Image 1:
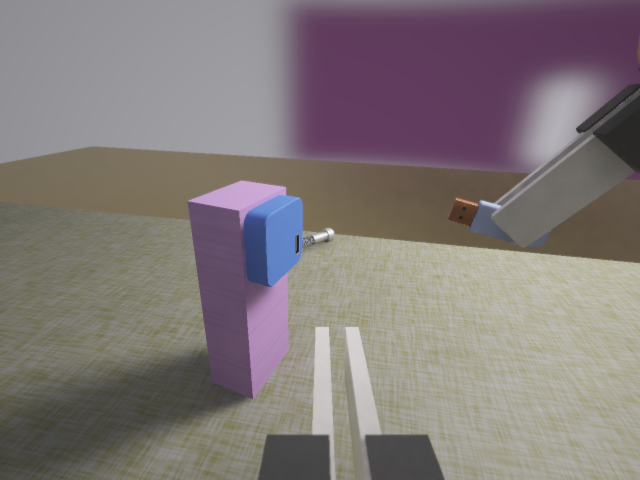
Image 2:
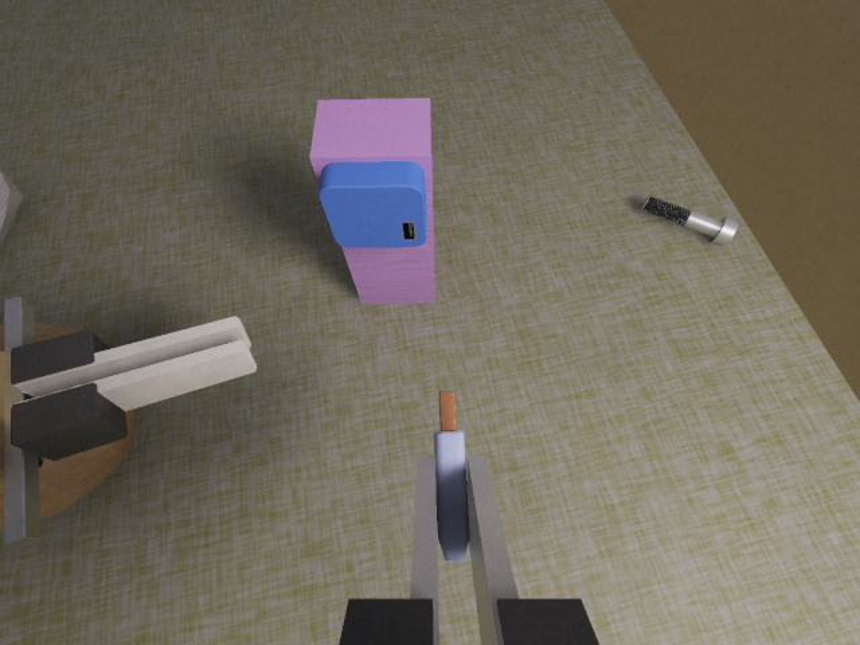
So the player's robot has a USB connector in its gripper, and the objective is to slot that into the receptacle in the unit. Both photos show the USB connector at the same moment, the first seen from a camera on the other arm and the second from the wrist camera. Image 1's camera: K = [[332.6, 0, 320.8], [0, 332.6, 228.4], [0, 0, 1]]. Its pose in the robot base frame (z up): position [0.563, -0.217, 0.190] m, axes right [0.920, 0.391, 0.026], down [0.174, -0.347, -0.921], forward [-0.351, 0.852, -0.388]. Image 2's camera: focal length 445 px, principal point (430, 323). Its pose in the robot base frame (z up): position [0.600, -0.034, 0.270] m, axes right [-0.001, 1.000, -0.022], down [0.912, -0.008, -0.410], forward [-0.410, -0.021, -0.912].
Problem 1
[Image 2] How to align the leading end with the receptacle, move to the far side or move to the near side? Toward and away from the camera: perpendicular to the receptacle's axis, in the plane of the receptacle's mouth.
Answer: far side
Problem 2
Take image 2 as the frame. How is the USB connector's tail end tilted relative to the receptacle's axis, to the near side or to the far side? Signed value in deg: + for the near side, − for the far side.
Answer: -9
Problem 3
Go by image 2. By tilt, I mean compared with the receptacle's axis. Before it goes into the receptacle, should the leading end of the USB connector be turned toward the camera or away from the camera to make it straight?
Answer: away
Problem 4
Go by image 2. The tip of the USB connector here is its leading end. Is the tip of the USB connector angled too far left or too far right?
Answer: Too far left
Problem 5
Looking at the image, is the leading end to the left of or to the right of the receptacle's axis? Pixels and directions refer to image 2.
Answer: right
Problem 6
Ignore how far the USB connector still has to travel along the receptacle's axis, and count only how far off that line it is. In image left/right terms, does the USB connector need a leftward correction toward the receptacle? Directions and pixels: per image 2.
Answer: Yes
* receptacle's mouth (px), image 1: (297, 244)
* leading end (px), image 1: (451, 208)
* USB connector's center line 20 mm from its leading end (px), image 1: (490, 219)
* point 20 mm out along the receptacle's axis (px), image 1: (326, 250)
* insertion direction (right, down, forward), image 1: [-0.92, -0.17, 0.35]
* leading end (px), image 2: (446, 392)
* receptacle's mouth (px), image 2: (408, 231)
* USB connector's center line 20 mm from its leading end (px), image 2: (449, 458)
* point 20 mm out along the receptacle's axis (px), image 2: (407, 268)
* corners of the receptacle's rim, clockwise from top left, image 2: (402, 223), (413, 223), (414, 239), (404, 239)
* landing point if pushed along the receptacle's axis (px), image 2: (443, 181)
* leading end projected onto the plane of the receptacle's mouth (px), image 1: (308, 188)
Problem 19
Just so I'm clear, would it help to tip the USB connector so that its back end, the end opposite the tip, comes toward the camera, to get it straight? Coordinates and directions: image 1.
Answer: Yes
